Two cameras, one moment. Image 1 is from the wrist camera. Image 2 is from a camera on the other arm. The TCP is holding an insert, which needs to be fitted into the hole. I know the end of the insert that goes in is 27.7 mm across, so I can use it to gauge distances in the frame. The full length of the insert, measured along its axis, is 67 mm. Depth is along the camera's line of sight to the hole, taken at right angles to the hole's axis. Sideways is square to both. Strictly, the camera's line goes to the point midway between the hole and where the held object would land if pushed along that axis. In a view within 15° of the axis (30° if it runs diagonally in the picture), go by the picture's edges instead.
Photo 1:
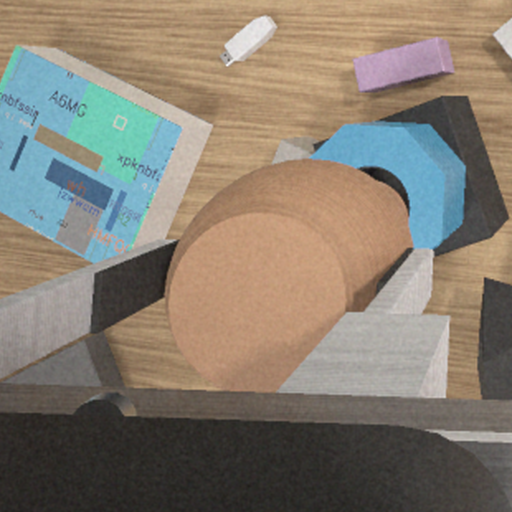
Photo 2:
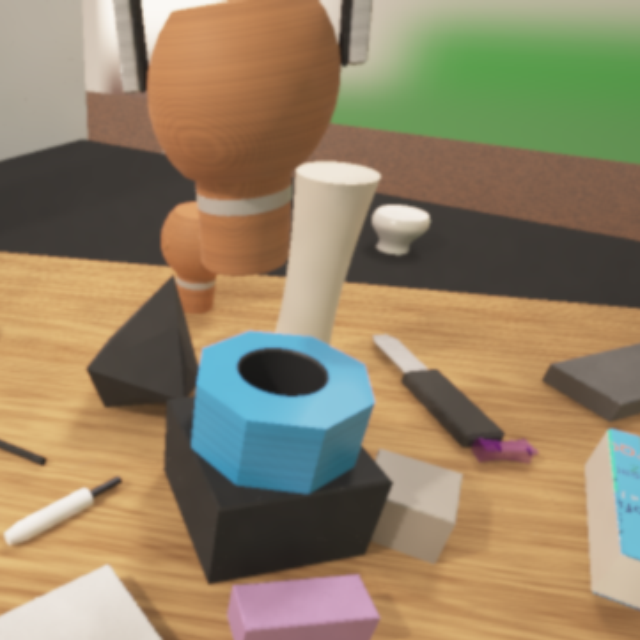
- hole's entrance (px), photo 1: [370, 207]
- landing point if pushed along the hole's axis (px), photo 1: [415, 198]
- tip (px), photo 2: [244, 259]
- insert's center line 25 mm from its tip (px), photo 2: [243, 177]
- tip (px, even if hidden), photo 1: [366, 222]
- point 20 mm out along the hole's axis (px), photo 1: [345, 218]

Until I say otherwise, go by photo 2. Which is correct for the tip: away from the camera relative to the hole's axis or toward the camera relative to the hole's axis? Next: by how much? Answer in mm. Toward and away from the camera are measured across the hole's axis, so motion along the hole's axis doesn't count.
toward, 6.7 mm

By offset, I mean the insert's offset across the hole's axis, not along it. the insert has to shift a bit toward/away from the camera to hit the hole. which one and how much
away, 6.7 mm
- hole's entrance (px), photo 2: [282, 370]

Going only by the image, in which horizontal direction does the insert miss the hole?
Leftward

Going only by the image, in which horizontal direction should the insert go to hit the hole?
Rightward
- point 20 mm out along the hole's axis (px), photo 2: [291, 321]
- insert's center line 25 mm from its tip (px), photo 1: [337, 243]
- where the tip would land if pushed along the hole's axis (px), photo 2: [230, 373]

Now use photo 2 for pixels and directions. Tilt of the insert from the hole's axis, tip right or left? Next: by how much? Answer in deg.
right, 8°

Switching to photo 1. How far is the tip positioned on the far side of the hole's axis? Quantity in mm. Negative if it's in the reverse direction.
-19.2

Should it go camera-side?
No.
